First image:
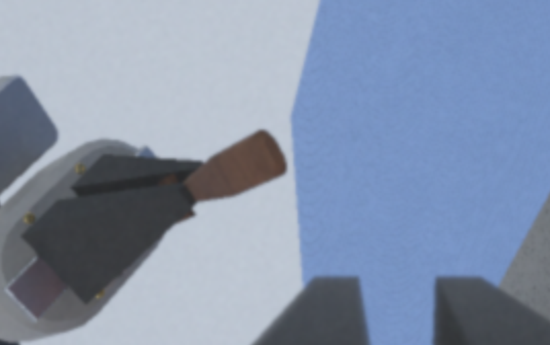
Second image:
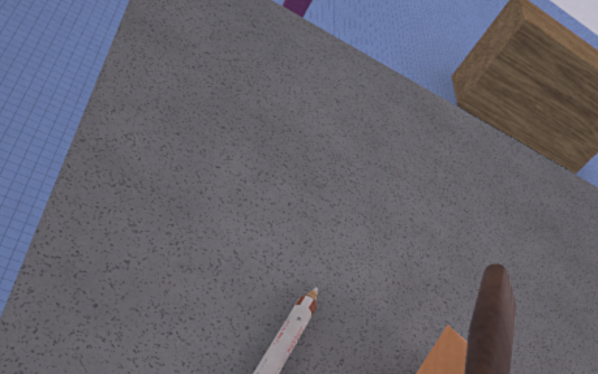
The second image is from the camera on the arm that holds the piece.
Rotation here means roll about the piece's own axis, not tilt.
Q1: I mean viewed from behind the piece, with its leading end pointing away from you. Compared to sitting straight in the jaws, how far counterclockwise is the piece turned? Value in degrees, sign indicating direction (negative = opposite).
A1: 16
